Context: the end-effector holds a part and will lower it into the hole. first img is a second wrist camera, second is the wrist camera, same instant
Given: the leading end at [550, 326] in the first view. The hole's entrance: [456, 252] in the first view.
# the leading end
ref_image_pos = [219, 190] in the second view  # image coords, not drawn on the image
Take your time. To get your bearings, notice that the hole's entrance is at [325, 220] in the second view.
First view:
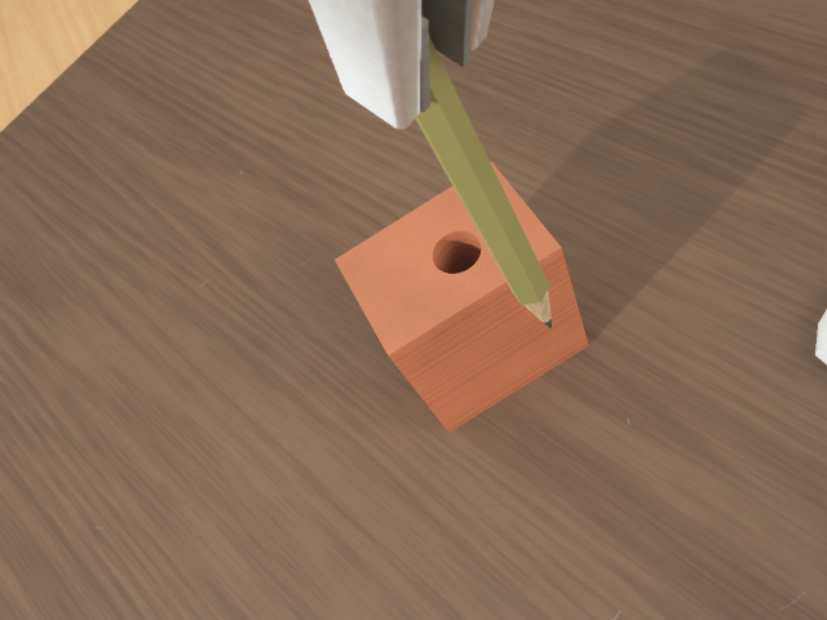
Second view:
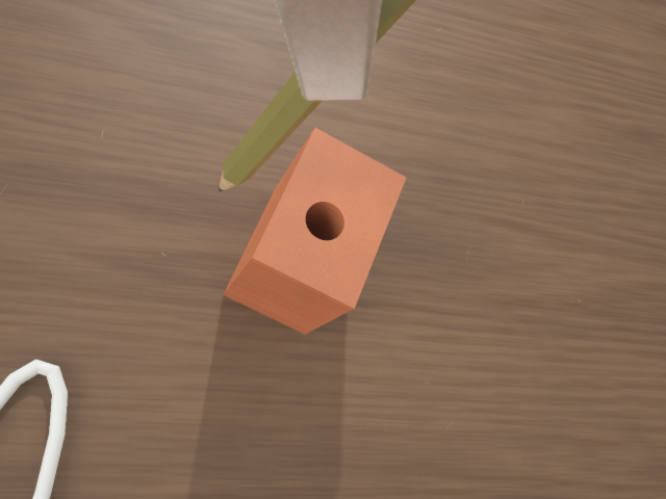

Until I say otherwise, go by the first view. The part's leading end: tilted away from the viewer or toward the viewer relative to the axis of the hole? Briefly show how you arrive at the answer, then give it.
If it were straight, the part would be seen about 29° from end-on
It's seen about 35° from end-on
Its upper end leans 35 - 29 = 6° away from the viewer, so its leading end points toward the viewer
So: Toward

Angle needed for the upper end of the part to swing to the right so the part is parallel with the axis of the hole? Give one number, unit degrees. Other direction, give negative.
4

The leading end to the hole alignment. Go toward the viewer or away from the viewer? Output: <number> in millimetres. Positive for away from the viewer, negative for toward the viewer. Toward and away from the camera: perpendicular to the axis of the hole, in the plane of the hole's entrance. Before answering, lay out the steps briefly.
The first view: leading end at [550, 326], hole at [456, 252]
The second view: leading end at [219, 190], hole at [325, 220]
Let g be the gap along the axis, d the offset away from the first view's camera, and s the offset to the right in the first view
s ≈ 12.0 mm
In the first view it looks -21.9 mm out along the axis: 0.59 g + 0.81 d - 0.05 s = -21.9
In the second view it looks -25.4 mm across the axis (right is positive): 0.99 d + 0.15 s = -25.4
Solving: g = 1.6 mm, d = -27.5 mm
So: 27.5
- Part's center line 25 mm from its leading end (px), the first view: [513, 255]
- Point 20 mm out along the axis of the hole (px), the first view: [431, 200]
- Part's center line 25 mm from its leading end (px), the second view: [250, 154]
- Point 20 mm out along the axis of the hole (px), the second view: [349, 196]
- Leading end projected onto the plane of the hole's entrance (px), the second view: [219, 192]
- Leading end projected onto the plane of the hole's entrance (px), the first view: [551, 329]

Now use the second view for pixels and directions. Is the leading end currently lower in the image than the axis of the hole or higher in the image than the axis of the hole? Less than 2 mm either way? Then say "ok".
Higher

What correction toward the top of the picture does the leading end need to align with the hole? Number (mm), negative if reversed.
-4.9
